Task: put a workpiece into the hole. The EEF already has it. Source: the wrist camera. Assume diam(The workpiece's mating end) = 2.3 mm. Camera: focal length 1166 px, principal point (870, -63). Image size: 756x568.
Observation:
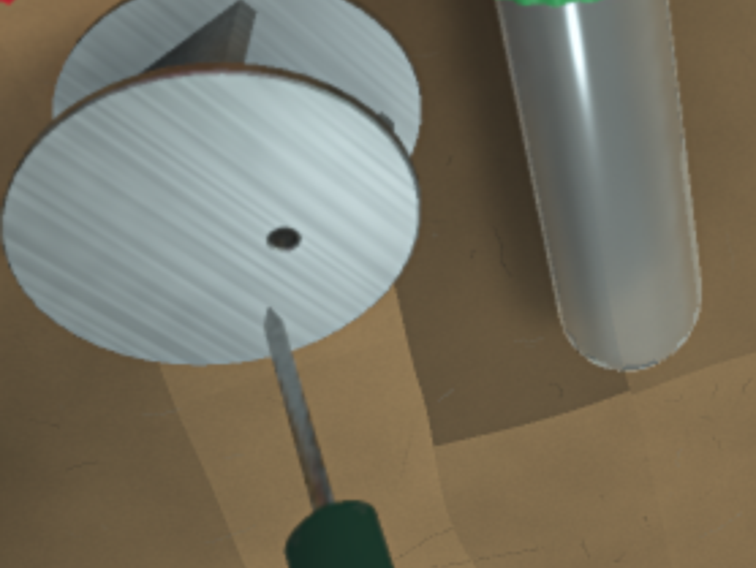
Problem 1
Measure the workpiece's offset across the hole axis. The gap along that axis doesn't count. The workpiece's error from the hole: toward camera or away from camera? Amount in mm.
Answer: Away from camera, 2.4 mm.
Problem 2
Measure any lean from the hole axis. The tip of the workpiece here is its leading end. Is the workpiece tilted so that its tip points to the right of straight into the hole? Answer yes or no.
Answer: no
